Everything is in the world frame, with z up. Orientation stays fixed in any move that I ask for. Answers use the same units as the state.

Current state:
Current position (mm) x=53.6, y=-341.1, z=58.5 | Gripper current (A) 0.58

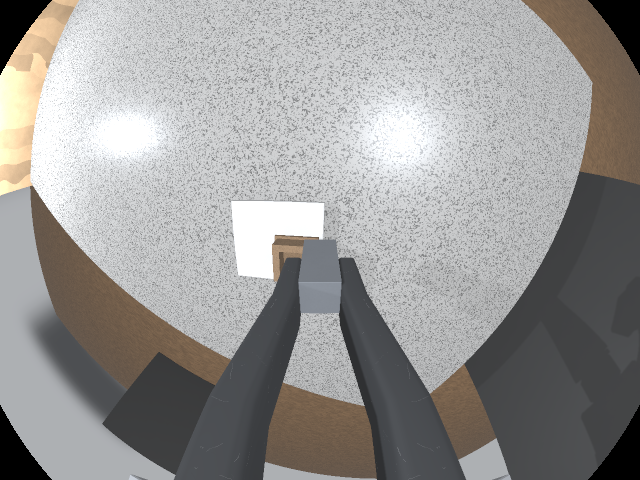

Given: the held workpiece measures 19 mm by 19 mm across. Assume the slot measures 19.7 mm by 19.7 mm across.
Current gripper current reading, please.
0.58 A
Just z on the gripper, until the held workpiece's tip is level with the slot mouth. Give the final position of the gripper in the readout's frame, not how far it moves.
x=53.6, y=-341.1, z=43.5
